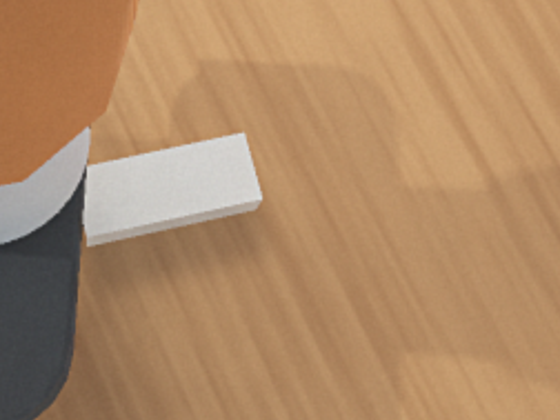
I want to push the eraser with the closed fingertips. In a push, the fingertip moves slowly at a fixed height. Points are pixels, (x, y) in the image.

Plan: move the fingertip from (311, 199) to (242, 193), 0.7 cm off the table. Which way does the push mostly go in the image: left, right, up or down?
left

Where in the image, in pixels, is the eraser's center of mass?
(165, 190)

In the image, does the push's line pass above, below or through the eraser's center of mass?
Through it

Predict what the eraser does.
It slides along with almost no turn.
